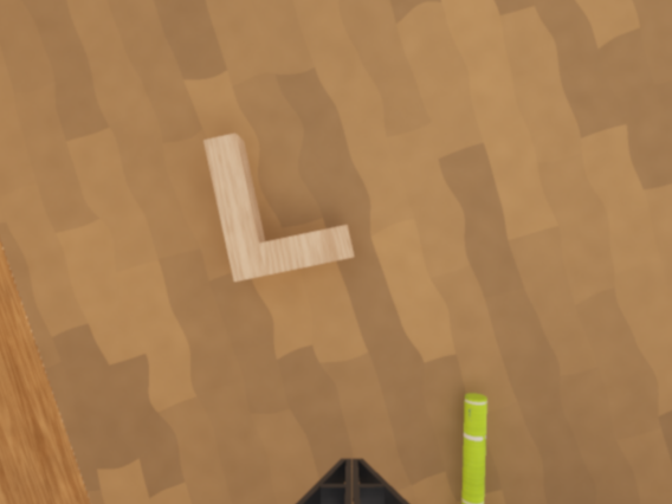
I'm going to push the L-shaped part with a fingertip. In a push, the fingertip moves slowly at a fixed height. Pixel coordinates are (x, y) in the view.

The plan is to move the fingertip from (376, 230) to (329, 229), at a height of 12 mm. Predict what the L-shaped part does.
It slides along with almost no turn.
